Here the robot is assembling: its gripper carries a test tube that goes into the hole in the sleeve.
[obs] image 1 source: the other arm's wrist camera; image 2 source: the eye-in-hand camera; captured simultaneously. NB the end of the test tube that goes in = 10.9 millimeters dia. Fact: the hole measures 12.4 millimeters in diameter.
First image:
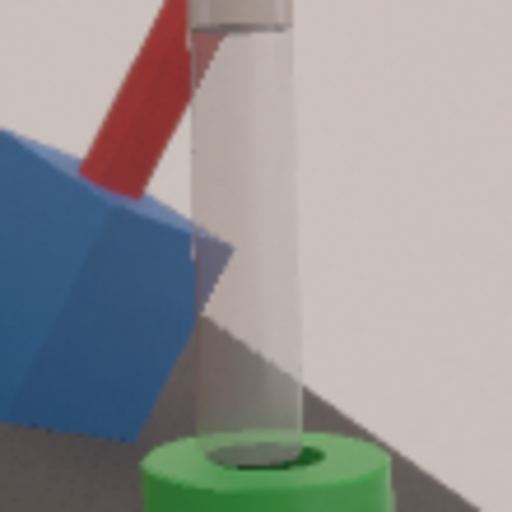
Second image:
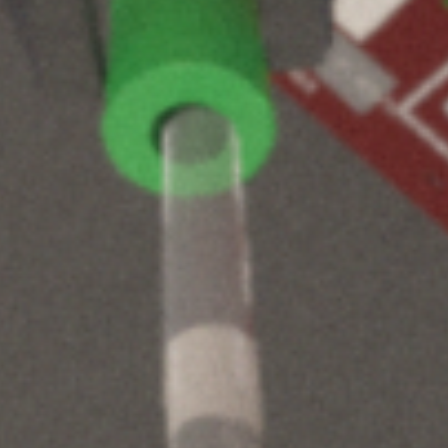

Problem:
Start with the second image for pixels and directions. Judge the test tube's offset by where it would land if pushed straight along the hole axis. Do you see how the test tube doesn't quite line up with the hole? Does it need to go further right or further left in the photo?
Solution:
It needs to go further left.

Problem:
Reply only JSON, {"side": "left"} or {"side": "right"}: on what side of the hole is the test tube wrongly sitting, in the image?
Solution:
{"side": "right"}

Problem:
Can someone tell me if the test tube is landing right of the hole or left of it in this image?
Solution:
It's landing right of it.
